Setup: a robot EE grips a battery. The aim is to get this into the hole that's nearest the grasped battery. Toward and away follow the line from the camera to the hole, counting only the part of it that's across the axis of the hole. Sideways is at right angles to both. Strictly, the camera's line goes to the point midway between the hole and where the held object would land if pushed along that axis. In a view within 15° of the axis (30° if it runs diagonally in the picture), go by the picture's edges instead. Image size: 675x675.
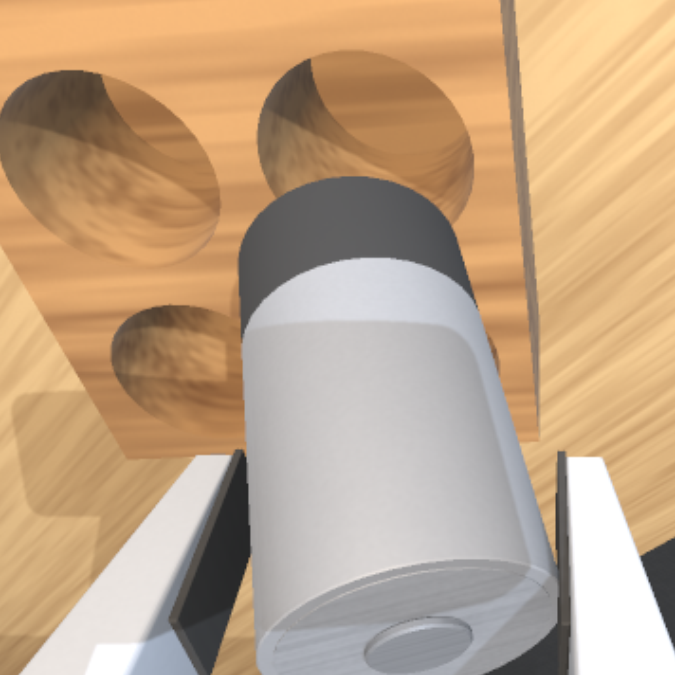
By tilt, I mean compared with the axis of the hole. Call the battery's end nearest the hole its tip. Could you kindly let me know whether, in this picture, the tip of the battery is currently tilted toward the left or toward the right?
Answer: The tip is tilted toward the left.
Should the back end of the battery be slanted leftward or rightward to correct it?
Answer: It should be slanted leftward.
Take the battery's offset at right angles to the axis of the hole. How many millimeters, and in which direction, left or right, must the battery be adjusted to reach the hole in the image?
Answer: 3 mm, left
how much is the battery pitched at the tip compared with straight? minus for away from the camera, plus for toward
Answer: +2.2°
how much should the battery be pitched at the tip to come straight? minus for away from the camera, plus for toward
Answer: -2.2°
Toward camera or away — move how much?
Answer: 7 mm toward the camera.
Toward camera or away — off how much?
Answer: 7 mm away from the camera.
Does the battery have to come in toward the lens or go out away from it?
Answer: in
